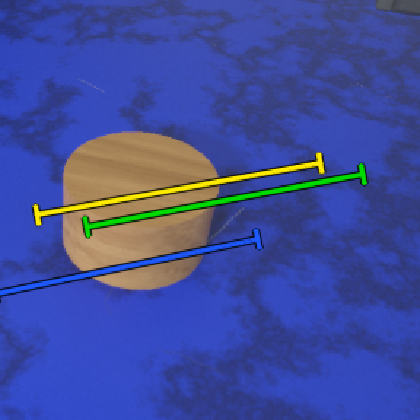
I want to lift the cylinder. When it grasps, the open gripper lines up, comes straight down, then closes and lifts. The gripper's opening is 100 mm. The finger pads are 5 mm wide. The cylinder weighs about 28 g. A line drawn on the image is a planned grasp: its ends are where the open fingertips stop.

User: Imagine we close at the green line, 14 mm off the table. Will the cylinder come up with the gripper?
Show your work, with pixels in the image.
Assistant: Open fingertips: (86, 226) and (362, 174)
Way in: a finger hits the cylinder at (84, 202).
Answer: No.
